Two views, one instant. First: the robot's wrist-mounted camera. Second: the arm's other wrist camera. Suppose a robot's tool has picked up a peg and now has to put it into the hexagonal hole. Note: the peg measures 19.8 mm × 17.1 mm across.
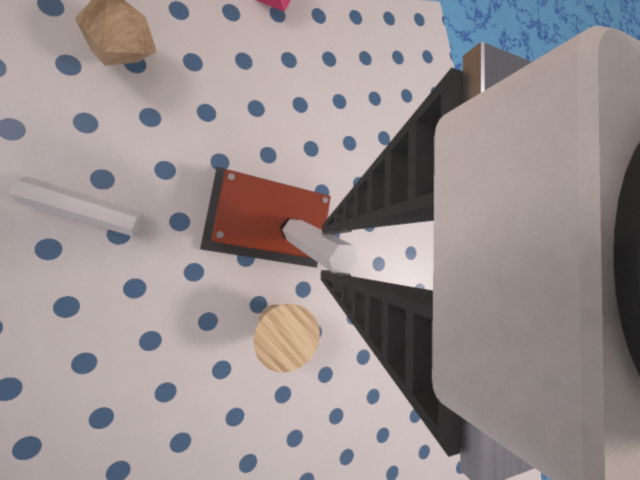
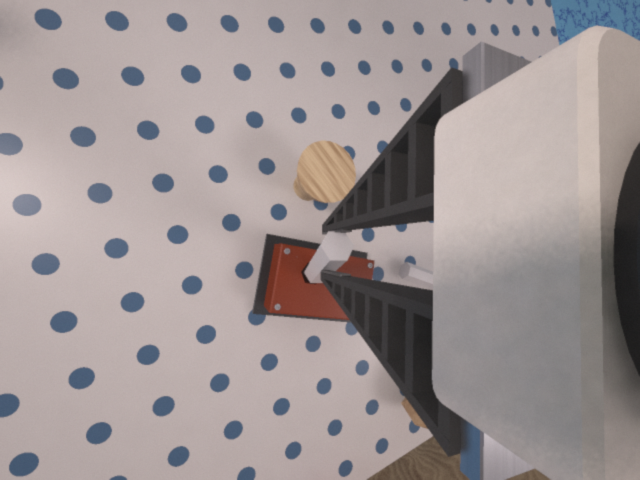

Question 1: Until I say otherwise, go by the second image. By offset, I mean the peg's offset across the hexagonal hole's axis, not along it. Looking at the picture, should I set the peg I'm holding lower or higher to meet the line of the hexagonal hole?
lower

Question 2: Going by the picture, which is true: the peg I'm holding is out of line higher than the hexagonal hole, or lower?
higher

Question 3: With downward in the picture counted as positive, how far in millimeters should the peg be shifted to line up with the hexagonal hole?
+1.5 mm

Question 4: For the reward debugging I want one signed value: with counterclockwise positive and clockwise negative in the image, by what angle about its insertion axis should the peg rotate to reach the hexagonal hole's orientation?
-8.0°

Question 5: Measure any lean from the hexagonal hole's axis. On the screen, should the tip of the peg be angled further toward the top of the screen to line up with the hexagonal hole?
Yes

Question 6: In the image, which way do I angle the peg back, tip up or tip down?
Tip up

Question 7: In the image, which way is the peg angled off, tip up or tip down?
Tip down

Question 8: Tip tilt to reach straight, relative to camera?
13.4° toward the camera.

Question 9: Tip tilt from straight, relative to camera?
13.4° away from the camera.
